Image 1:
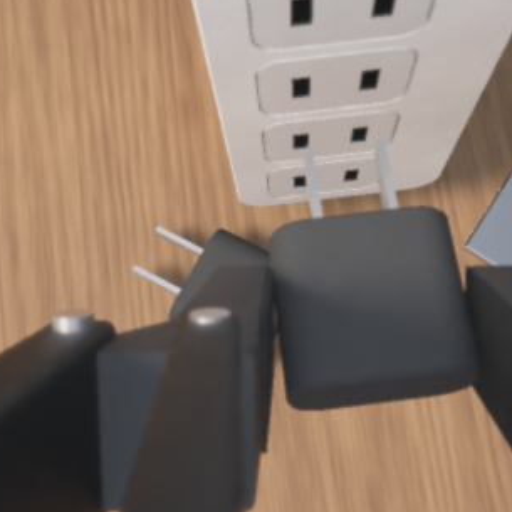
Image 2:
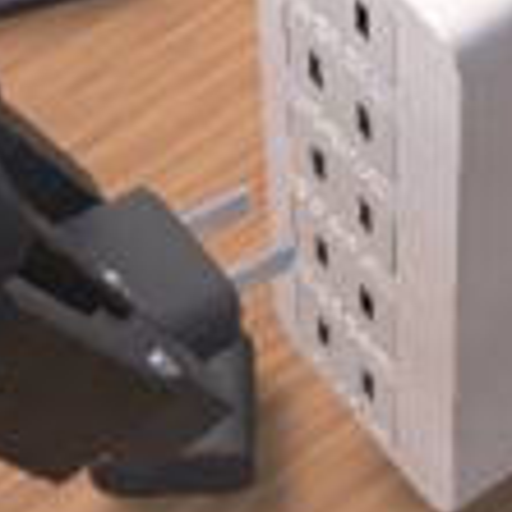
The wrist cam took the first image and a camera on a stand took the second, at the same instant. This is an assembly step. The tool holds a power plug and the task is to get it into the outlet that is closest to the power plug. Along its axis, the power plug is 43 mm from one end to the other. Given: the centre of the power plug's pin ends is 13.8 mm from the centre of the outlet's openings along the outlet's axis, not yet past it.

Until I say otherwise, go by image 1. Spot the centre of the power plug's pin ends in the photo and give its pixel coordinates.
(343, 151)

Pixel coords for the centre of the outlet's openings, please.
(335, 83)

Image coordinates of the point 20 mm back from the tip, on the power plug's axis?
(360, 253)

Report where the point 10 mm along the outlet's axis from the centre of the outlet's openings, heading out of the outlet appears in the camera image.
(342, 134)

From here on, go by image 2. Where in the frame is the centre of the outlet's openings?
(341, 189)

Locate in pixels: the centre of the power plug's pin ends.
(270, 225)

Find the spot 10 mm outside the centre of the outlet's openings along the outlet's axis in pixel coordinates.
(291, 220)

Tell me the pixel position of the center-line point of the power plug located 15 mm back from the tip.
(194, 262)

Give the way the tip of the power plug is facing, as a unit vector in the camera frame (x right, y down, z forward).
[0.81, -0.32, 0.49]

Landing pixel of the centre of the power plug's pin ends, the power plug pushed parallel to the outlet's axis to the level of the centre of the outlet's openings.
(339, 183)

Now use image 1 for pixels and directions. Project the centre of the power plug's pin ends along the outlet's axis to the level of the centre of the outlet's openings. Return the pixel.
(332, 81)

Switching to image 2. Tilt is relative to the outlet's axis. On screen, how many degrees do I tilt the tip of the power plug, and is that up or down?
5°, up

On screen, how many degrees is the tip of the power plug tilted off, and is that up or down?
5°, down

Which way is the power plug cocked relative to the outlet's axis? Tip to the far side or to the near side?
Far side

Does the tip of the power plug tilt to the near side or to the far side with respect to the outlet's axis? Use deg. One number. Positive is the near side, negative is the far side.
-9

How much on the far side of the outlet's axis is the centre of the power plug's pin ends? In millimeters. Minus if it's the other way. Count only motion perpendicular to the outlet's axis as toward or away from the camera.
-1

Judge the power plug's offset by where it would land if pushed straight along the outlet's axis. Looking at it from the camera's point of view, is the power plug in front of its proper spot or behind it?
front

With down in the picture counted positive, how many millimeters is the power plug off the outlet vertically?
-1 mm

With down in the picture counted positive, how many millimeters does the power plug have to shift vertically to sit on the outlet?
1 mm

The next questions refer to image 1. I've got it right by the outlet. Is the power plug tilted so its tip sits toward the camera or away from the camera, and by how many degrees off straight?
Tip away from the camera, 10°

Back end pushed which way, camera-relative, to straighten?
Away from the camera.
